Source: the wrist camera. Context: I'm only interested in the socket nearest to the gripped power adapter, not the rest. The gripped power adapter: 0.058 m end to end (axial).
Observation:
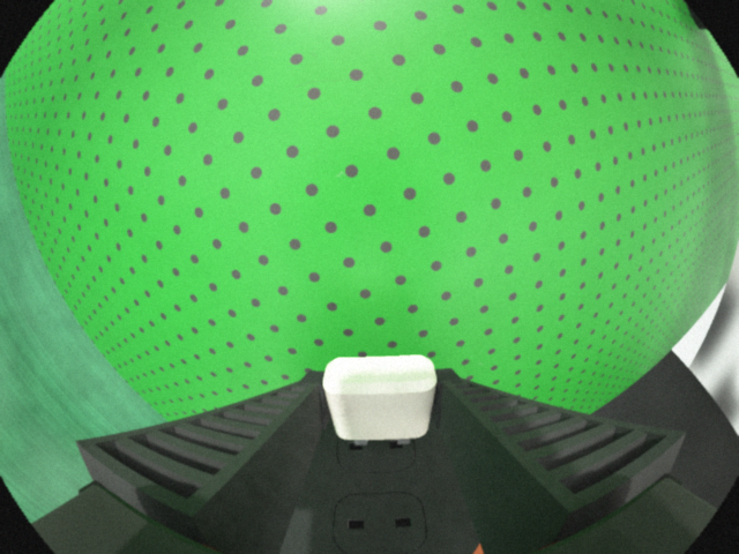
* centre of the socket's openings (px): (375, 445)
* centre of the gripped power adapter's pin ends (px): (382, 442)
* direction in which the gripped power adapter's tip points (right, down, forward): [0.05, 0.91, 0.42]
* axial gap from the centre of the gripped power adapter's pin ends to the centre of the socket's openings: 7.1 mm
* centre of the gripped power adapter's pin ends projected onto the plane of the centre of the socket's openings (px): (382, 447)
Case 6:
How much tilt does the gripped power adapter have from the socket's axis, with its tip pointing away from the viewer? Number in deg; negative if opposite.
-2
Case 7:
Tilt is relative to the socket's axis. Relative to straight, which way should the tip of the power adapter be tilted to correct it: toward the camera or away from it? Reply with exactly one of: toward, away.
away
